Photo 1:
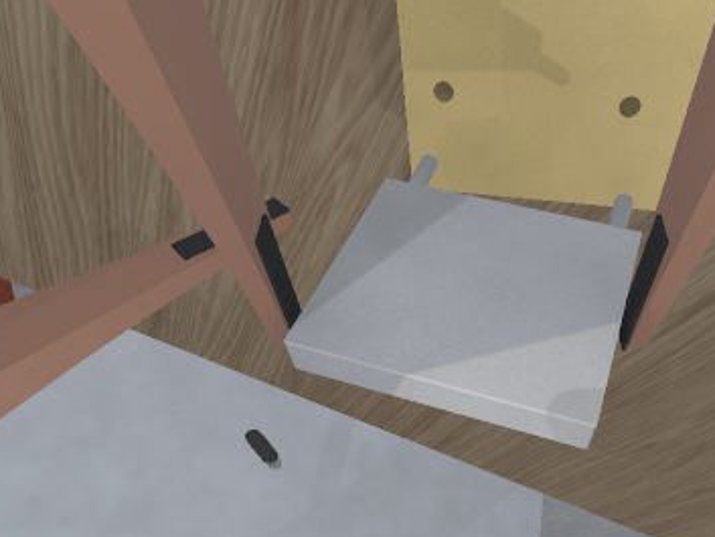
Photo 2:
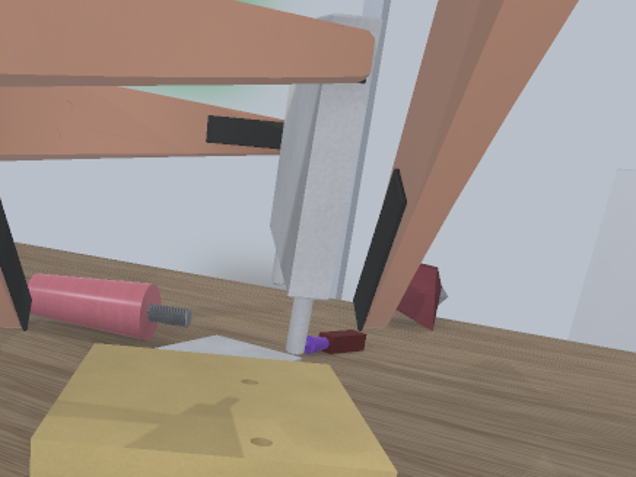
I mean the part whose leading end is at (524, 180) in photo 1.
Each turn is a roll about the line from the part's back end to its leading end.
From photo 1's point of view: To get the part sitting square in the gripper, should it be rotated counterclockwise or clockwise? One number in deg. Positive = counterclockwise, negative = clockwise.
0
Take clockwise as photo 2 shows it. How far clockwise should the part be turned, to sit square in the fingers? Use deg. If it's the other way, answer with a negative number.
0
